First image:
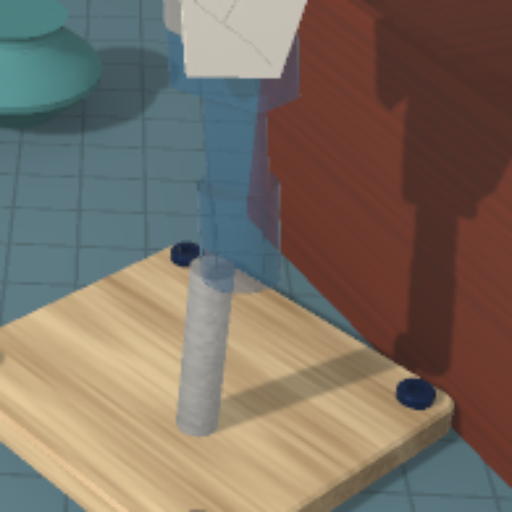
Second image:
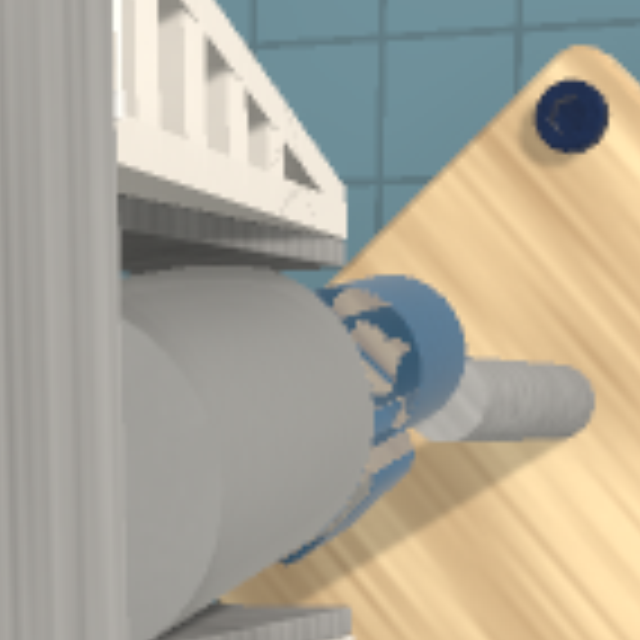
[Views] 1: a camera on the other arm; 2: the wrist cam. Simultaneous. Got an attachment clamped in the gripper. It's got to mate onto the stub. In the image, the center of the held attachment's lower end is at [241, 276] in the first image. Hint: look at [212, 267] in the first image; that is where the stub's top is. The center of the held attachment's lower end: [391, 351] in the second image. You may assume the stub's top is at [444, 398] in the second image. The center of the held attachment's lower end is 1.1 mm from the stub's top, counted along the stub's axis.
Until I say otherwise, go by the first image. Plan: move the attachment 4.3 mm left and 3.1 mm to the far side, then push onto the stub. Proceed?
No. Tilt the attachment's tail end 8 degrees right and 6 degrees to the near side, pivoting on its leading end. Then make that move, and slide it straight on.
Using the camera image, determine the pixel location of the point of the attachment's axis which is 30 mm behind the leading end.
[233, 83]
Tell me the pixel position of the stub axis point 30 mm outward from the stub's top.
[230, 88]
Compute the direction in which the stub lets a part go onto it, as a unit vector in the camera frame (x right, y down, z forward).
[-0.01, 0.84, 0.55]
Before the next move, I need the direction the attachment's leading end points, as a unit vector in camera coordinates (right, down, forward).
[0.10, 0.90, 0.43]
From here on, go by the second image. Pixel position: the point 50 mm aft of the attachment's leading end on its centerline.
[166, 437]
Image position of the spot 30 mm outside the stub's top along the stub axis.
[284, 394]
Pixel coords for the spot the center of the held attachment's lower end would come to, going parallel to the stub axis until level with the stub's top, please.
[396, 351]
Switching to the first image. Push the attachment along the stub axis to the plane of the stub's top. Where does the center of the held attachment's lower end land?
[240, 282]
